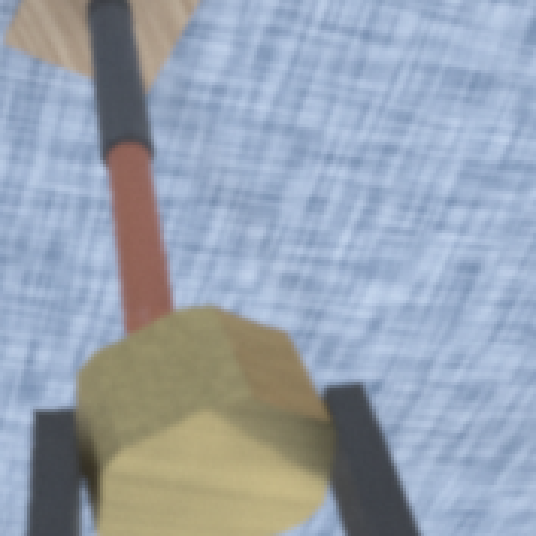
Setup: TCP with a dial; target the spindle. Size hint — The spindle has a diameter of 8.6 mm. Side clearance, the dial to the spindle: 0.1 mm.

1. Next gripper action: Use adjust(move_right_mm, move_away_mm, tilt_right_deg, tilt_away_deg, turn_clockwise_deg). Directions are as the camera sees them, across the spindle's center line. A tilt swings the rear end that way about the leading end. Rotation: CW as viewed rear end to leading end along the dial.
adjust(-3.5, 4.9, -8, 0, 0)
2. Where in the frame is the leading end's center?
[184, 394]
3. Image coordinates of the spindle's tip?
[151, 333]
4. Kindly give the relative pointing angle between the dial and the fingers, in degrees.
13°
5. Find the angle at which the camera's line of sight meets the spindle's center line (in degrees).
44°
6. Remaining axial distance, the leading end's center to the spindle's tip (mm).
18.7 mm
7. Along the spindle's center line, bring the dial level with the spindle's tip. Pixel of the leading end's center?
[170, 308]
